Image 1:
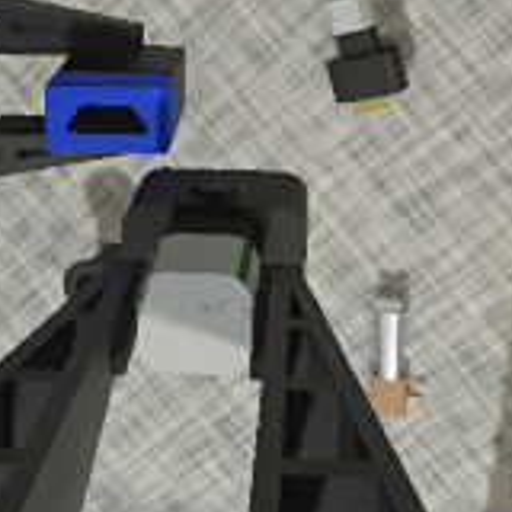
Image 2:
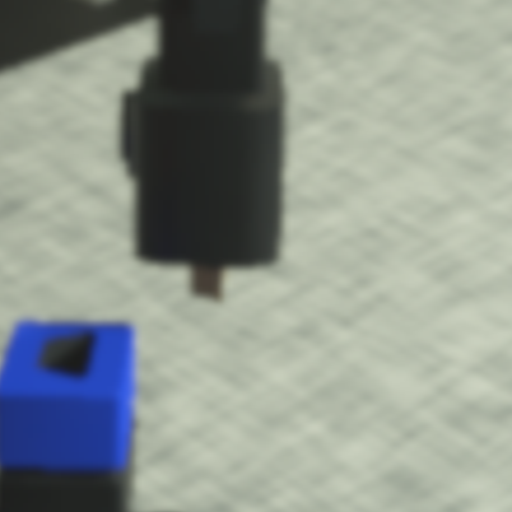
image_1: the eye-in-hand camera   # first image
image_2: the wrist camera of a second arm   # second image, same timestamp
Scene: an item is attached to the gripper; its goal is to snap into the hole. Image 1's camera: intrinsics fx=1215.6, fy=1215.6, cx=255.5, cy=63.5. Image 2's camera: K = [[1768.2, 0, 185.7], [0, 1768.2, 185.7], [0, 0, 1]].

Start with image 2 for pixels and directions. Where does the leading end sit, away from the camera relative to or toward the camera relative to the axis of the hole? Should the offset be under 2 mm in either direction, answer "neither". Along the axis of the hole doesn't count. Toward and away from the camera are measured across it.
away

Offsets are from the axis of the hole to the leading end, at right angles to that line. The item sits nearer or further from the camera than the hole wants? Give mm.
Further, 20.1 mm.

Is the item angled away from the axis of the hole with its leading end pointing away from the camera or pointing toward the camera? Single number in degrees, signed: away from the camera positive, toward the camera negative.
1
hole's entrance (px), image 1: (106, 119)
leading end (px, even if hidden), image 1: (226, 198)
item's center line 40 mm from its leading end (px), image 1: (200, 301)
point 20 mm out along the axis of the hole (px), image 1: (85, 158)
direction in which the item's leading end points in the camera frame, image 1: [0.07, -0.26, 0.96]
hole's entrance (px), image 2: (66, 353)
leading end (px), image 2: (206, 284)
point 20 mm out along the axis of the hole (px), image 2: (67, 152)
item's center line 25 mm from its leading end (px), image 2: (211, 57)
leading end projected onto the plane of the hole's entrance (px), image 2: (206, 293)
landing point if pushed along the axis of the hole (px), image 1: (227, 196)

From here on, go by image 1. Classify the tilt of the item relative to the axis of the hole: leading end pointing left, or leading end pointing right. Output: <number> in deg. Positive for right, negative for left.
1

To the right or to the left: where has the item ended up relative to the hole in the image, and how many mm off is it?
To the right, 23.9 mm

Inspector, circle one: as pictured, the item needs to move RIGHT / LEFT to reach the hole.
Left
